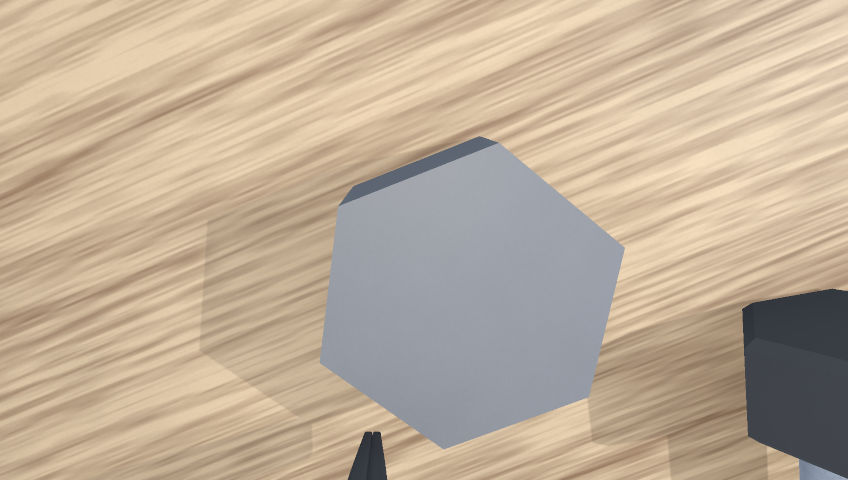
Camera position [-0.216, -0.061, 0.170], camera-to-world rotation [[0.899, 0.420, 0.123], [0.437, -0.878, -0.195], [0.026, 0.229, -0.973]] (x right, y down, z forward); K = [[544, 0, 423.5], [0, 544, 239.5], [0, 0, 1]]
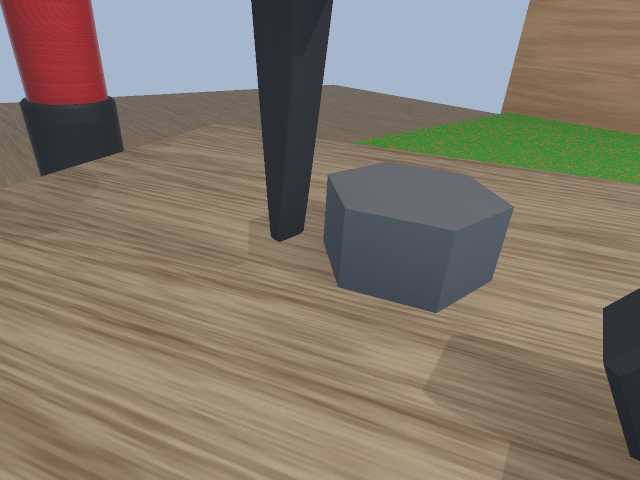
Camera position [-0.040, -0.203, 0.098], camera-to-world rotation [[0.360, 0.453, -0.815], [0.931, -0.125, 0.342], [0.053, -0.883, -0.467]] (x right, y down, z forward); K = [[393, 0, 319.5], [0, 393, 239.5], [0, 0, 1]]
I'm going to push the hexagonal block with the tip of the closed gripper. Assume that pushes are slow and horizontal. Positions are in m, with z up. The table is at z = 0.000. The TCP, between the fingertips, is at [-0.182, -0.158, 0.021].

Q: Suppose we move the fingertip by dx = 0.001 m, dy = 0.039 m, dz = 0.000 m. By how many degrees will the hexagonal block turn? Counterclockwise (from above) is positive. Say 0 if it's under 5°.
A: 0

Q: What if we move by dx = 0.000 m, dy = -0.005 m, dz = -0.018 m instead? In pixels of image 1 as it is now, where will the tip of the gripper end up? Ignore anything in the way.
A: [370, 430]

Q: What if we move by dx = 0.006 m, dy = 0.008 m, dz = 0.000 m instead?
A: [402, 437]

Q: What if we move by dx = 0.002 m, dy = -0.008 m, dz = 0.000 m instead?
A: [366, 473]
